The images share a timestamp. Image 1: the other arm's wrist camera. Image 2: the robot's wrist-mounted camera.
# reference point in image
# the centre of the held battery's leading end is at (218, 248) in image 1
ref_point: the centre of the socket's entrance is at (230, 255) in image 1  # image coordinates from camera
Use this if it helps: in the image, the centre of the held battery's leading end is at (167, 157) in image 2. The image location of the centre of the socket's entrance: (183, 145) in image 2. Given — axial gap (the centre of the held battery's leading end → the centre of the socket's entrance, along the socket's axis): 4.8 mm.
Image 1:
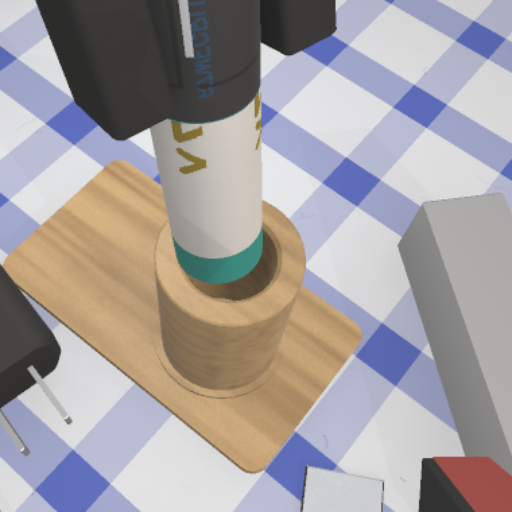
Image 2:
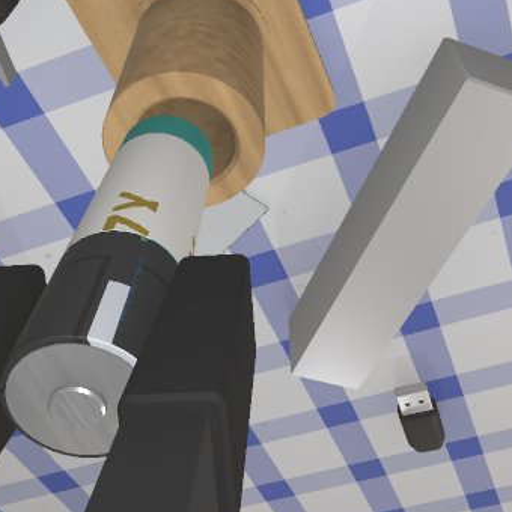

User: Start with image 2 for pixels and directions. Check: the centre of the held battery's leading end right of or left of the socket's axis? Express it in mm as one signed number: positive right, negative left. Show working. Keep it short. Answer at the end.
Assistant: Tip at (167, 157), socket at (183, 145)
Gap along the axis ≈ 4.8 mm
Pushed straight in, it lands at (170, 144)
Its miss has a component of 14.0 px left
Scale that way ≈ 4.95 px/mm
Offset = 14.0 / 4.95 = 2.8 mm
Answer: -2.8

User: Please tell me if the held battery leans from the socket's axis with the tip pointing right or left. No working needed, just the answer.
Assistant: Right

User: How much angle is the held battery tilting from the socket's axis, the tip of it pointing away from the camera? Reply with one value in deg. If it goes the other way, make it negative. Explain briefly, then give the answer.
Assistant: If it were straight, the held battery would be seen about 35° from end-on
It's seen about 27° from end-on
Its rear end leans 35 - 27 = 8° towards the camera, so its tip points away from the camera
Answer: 8
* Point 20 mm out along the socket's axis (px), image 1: (236, 204)
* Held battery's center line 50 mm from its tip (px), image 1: (196, 41)
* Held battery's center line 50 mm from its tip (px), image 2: (109, 317)
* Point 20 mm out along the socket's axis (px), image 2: (174, 206)
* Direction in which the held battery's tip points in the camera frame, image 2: [0.02, -0.43, 0.90]
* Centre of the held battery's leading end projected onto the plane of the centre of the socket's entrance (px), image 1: (218, 259)
